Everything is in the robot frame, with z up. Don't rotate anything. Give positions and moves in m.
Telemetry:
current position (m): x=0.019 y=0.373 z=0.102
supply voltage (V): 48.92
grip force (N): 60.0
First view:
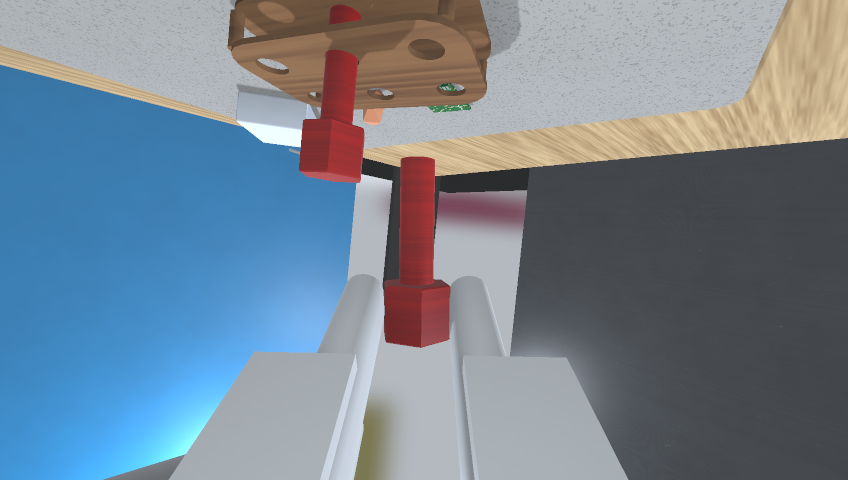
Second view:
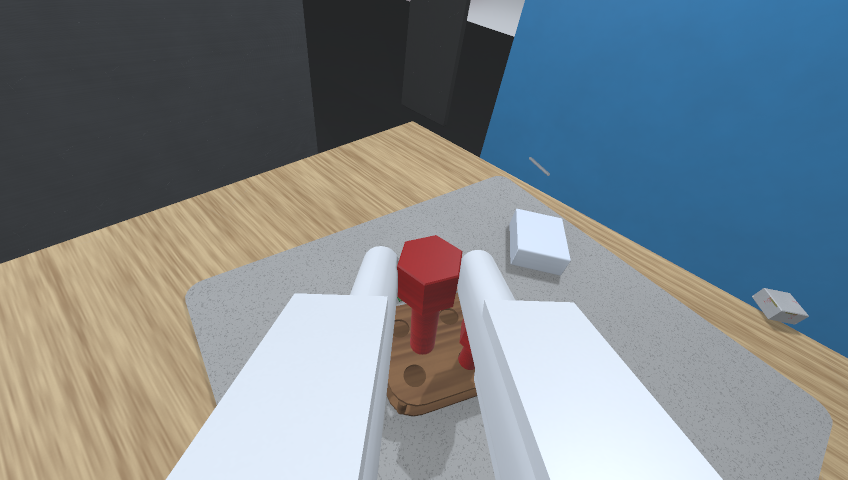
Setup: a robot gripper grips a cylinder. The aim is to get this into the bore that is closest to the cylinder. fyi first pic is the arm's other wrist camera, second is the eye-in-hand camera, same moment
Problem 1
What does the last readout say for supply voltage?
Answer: 48.92 V
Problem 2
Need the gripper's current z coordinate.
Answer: 0.102 m
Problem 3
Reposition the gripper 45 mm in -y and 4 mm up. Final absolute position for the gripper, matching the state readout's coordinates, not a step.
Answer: x=0.019 y=0.328 z=0.106
